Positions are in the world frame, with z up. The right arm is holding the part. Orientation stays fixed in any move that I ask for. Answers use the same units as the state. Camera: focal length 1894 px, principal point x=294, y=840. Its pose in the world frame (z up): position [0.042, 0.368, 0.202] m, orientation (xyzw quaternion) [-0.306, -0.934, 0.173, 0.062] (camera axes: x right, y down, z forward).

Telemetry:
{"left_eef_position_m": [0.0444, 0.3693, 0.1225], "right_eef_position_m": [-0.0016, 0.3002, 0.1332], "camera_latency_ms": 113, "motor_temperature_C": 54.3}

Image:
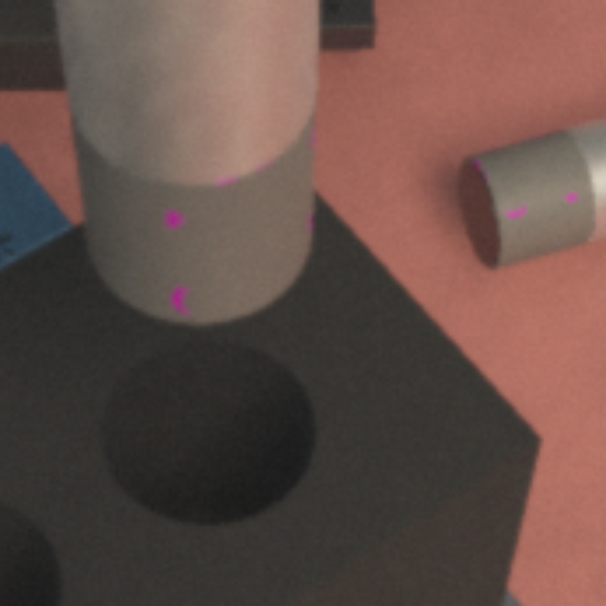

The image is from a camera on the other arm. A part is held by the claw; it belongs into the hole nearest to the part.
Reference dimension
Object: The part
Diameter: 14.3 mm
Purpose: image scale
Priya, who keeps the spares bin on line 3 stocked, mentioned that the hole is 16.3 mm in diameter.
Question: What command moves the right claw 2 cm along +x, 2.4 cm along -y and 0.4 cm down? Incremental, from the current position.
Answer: [0.0200, -0.0240, -0.0040]

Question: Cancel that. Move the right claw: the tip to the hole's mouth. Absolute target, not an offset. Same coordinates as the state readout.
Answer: [-0.0019, 0.2994, 0.1098]
